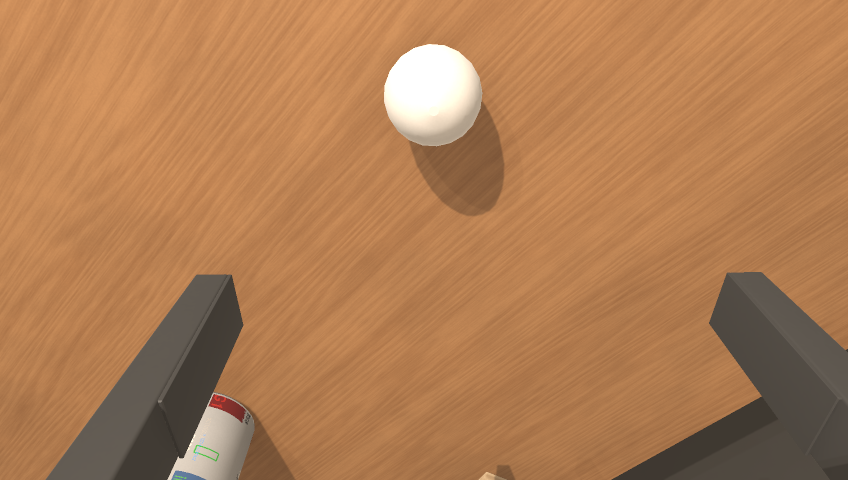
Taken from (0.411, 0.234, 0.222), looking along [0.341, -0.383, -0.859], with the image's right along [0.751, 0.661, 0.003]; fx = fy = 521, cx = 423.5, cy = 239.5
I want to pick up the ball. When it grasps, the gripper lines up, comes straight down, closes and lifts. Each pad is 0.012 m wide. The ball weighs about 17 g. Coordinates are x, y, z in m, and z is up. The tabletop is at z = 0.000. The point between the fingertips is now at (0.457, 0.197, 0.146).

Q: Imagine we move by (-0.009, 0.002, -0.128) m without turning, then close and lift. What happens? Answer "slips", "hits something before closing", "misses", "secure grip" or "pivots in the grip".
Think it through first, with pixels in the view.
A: Open fingertips: (321, 82) and (548, 81)
Their height above the table: 0.018 m
Way in: clear.
The fingers overlap it by 0.020 m from their tips.
Width at the pads: 0.037 m
Once gripped, the pads press on it head-on.
Weight: about 17 g
Center of mass: (432, 96), 0.005 m horizontally from the middle of where it's gripped
The pads can hold that.
Answer: secure grip

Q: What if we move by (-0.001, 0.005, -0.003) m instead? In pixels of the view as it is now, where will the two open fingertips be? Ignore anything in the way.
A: (250, 270) and (726, 268)

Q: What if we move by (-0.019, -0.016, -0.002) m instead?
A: (107, 295) and (579, 293)
